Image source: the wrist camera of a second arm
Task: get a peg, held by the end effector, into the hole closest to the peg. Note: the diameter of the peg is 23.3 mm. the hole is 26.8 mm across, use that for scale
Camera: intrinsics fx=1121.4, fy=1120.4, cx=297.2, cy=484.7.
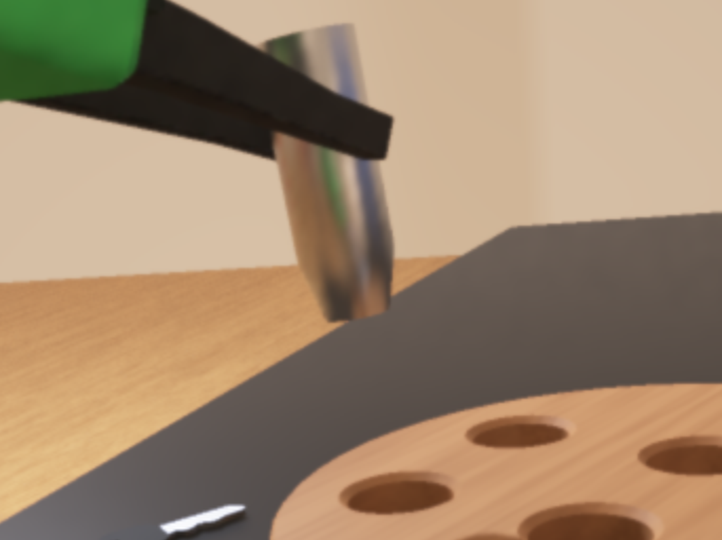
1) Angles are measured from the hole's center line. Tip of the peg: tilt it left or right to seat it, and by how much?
Left by 5°
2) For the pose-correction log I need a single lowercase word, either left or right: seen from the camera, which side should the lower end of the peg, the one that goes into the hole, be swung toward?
left
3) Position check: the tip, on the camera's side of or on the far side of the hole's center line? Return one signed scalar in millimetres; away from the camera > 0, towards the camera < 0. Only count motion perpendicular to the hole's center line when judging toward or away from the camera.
3.4
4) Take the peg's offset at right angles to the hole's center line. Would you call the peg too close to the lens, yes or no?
No
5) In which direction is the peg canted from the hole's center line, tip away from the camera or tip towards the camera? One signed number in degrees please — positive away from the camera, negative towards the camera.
-3
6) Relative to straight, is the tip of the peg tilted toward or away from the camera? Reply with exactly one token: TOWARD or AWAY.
TOWARD
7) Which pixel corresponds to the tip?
(357, 314)
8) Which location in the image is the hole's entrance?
(399, 491)
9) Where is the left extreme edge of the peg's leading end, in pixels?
(325, 320)
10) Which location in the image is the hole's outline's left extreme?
(346, 497)
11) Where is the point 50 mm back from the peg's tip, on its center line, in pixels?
(315, 99)
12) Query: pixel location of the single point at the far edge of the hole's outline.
(397, 474)
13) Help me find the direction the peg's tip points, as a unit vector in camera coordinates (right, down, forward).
[0.20, 0.94, 0.27]
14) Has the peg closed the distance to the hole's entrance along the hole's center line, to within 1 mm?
No
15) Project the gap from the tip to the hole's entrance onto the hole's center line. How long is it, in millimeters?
44.9 mm
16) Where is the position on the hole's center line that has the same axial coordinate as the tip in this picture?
(381, 314)
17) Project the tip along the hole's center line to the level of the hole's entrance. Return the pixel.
(376, 489)
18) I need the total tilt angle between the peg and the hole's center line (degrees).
6 deg
